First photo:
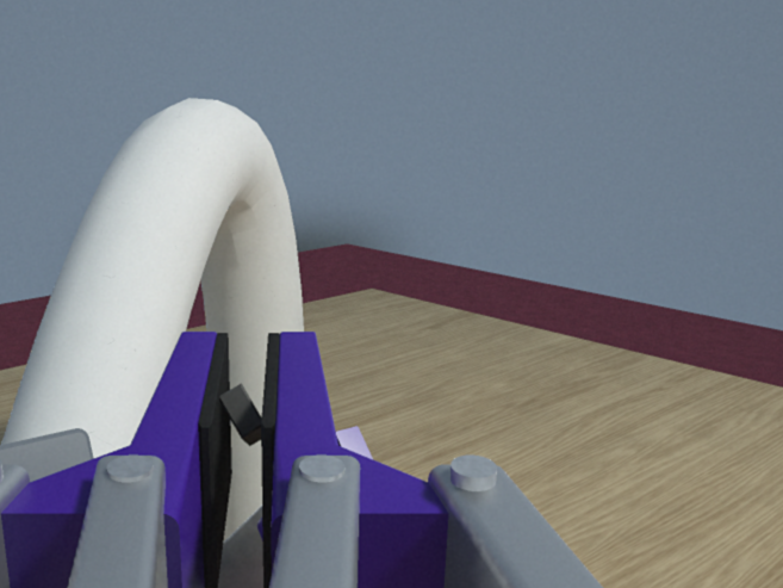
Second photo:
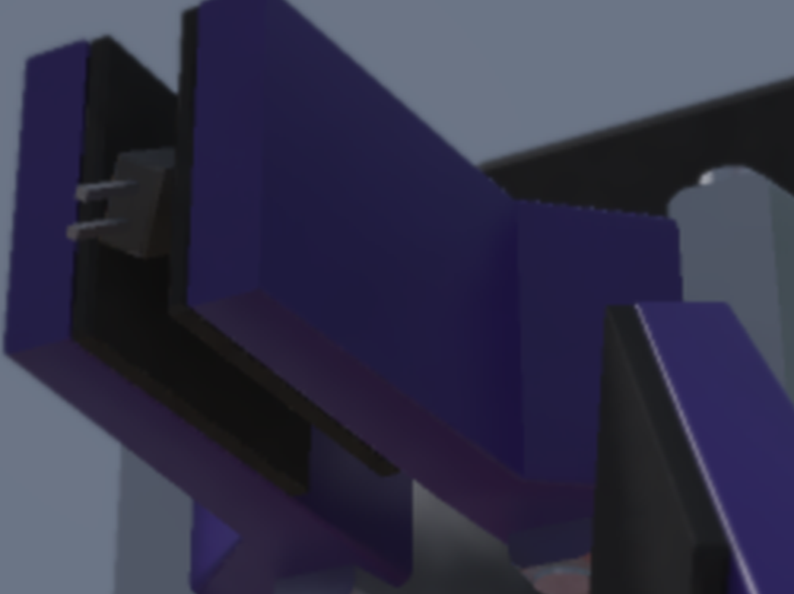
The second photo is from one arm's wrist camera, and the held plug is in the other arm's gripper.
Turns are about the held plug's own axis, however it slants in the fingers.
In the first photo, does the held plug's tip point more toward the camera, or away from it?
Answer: Away

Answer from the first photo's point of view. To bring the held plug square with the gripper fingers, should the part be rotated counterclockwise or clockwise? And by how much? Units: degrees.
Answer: 31° clockwise

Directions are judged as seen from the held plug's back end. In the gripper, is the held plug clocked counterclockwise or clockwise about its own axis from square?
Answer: Counterclockwise

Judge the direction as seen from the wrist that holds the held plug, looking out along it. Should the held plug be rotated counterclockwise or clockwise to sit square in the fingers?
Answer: Clockwise
